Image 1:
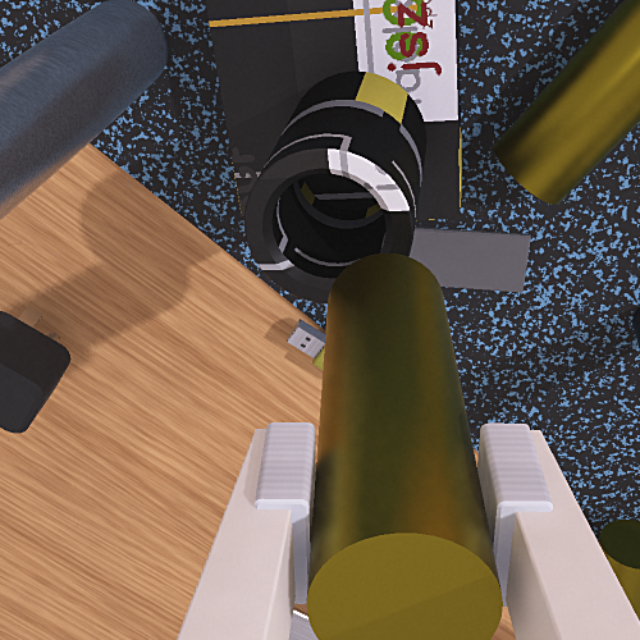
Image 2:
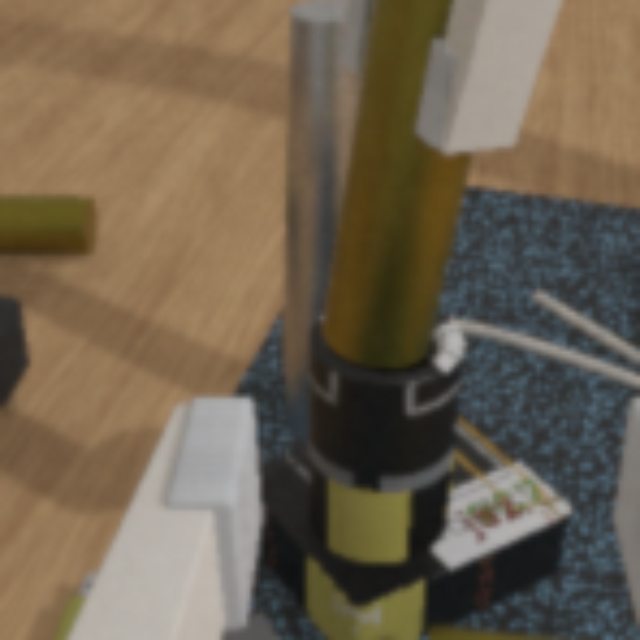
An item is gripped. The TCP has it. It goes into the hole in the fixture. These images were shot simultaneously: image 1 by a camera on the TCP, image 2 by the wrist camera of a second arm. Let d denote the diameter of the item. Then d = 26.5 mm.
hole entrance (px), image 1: (327, 231)
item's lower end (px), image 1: (385, 306)
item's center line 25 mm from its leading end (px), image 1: (389, 361)
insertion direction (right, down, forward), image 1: [0.15, -0.54, 0.83]
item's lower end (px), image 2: (376, 333)
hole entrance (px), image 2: (386, 338)
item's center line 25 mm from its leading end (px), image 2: (393, 246)
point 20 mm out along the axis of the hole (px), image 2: (389, 272)
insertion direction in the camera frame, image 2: [-0.01, 0.86, 0.52]
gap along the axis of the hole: 13.8 mm
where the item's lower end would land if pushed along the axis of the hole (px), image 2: (374, 380)
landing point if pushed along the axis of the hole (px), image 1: (390, 277)
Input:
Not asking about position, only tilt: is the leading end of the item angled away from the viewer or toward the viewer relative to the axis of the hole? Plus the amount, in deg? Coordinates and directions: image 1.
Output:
5.8° away
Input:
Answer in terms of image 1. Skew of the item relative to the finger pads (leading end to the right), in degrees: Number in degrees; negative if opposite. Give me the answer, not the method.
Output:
0.0
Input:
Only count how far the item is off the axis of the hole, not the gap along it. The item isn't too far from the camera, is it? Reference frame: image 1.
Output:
Yes, it is.
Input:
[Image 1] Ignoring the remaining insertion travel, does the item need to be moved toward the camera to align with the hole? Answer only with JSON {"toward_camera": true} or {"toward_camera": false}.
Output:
{"toward_camera": true}
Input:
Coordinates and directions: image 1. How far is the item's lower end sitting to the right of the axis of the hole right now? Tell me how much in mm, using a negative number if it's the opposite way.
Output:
17.4
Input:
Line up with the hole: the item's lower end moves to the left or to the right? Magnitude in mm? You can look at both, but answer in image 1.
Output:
17.4 mm left
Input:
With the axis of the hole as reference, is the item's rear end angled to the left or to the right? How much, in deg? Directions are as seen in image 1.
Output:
5.5° right
